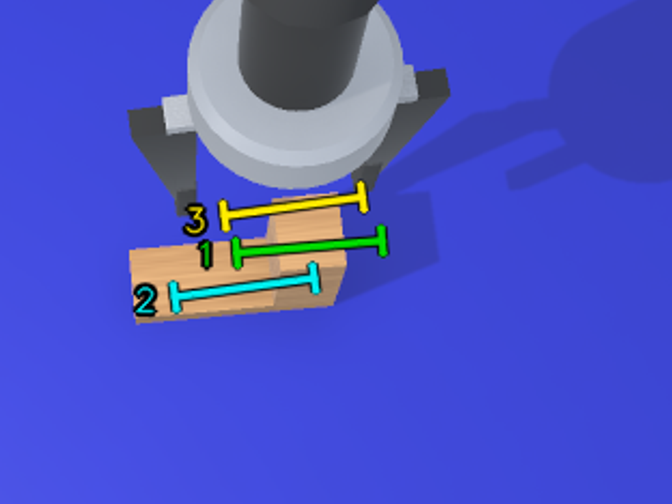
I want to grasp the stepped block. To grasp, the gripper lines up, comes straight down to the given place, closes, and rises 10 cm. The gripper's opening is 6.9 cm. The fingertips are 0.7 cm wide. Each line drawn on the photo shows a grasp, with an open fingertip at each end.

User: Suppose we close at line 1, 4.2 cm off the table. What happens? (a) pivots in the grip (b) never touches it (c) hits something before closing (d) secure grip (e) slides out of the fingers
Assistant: d
